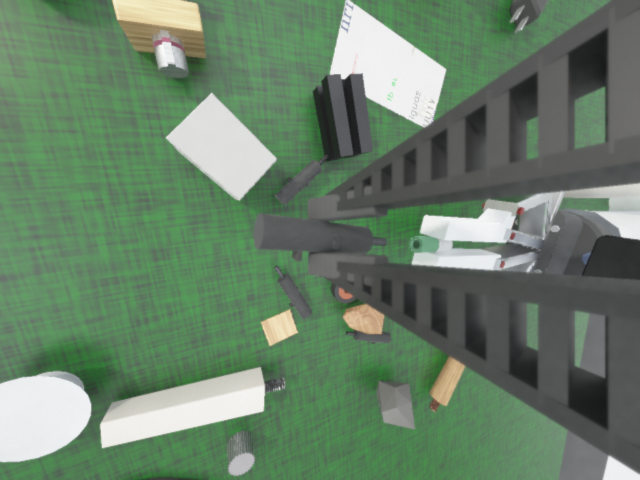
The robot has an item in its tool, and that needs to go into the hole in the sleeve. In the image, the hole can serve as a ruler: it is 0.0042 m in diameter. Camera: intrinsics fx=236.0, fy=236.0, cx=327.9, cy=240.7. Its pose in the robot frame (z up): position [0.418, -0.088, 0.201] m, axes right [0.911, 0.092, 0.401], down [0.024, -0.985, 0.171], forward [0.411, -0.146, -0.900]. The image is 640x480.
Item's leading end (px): [384, 242]
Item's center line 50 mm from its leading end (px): [273, 232]
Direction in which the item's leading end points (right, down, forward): [0.85, 0.06, 0.53]
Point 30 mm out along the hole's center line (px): [367, 245]
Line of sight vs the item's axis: 45 deg
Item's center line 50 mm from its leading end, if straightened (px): [273, 242]
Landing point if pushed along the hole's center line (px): [412, 242]
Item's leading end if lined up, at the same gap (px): [387, 244]
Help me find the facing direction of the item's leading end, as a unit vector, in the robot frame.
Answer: [0.99, -0.06, -0.12]
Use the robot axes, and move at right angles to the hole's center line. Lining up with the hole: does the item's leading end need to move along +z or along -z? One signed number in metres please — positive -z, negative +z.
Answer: -0.0021
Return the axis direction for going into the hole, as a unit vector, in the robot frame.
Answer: [0.99, 0.00, -0.14]
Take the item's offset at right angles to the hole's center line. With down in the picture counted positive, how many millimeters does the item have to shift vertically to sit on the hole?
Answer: 1.2 mm
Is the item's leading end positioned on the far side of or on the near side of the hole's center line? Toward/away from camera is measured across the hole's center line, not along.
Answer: Far side
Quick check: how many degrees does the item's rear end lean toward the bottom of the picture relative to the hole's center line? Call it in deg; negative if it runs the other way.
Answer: -4
